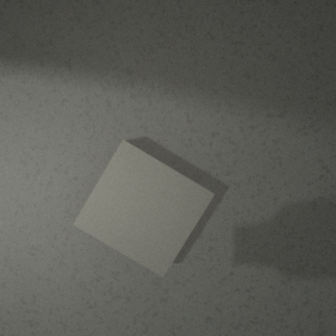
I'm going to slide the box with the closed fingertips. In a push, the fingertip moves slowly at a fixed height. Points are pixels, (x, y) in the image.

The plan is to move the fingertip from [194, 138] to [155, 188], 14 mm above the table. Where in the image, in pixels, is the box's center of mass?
[141, 206]

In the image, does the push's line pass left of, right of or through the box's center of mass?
Through it

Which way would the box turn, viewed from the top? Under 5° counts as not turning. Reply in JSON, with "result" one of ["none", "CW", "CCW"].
{"result": "none"}
